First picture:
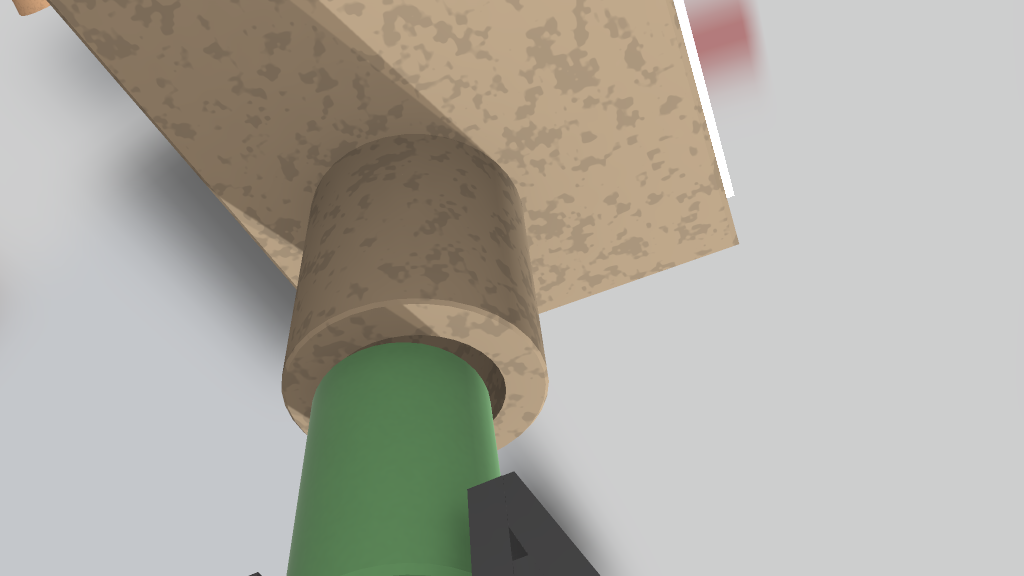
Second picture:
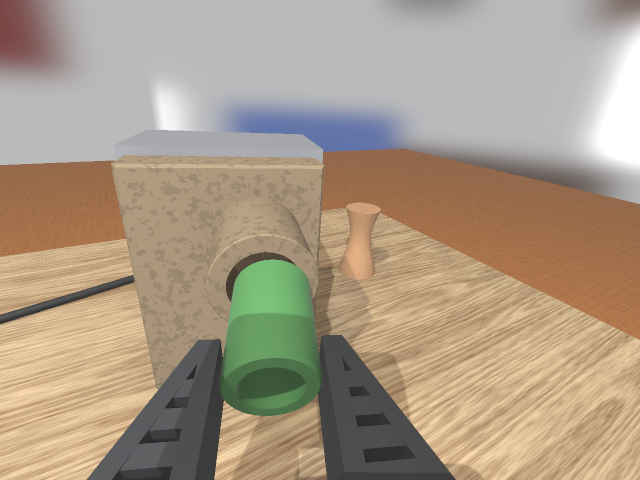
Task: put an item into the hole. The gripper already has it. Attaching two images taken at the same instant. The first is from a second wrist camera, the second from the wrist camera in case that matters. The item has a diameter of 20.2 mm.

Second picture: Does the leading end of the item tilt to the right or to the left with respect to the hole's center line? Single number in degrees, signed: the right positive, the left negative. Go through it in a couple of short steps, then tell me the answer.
Leading end at (272, 289)
20 mm back along its center line: (272, 351)
If it were straight, that would be at (281, 340)
The difference has a component of 10.9 px to the left
At about 4.7 px/mm, that's 10.9 / 4.7 = 2.3 mm
Its back end leans asin(2.3 / 20) = 7° that way, so its leading end points to the right
Answer: +7
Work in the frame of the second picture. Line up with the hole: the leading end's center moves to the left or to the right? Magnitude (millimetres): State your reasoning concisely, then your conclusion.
Leading end at (272, 289), hole at (264, 285)
Gap along the axis ≈ 2.0 mm
Pushed straight in, it lands at (271, 285)
Its miss has a component of 6.6 px to the right
Scale that way ≈ 3.72 px/mm
Offset = 6.6 / 3.72 = 1.8 mm
Answer: left, 1.8 mm
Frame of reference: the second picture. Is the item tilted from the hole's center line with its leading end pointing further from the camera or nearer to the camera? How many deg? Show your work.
If it were straight, the item would be seen about 33° from end-on
It's seen about 42° from end-on
Its back end leans 42 - 33 = 9° further from the camera, so its leading end points nearer to the camera
Answer: nearer, 9°
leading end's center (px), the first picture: (402, 413)
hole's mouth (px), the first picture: (417, 396)
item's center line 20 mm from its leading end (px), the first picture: (402, 559)
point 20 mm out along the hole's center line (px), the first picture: (416, 557)
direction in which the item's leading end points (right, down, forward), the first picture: [-0.12, -0.55, 0.83]
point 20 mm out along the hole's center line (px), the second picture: (271, 334)
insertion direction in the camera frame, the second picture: [-0.22, -0.41, 0.88]
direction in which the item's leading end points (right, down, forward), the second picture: [-0.12, -0.55, 0.83]
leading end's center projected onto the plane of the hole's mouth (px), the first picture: (402, 399)
